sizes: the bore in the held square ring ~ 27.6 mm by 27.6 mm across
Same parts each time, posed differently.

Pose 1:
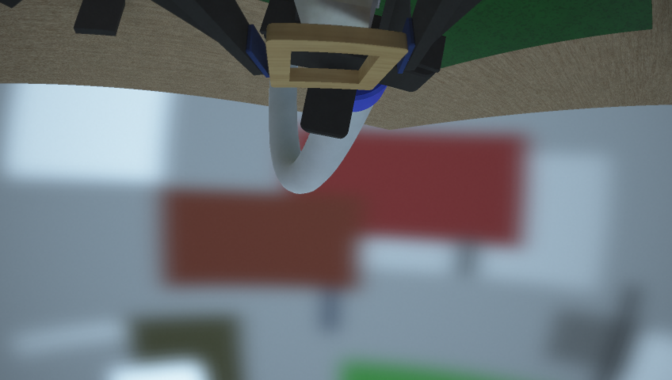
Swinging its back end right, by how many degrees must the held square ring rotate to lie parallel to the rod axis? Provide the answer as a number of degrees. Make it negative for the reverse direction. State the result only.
-14
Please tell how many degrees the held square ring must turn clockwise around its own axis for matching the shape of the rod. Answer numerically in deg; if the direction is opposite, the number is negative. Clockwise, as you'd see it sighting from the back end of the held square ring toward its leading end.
-12

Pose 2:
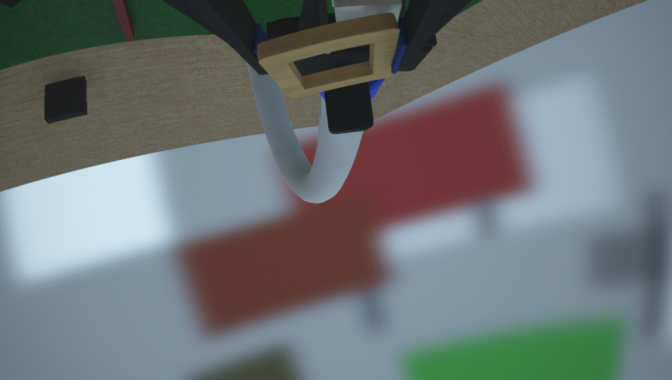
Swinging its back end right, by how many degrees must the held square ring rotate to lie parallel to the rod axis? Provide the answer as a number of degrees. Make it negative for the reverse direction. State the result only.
-8
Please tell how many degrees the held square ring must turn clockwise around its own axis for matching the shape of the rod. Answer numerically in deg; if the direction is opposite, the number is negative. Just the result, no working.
2
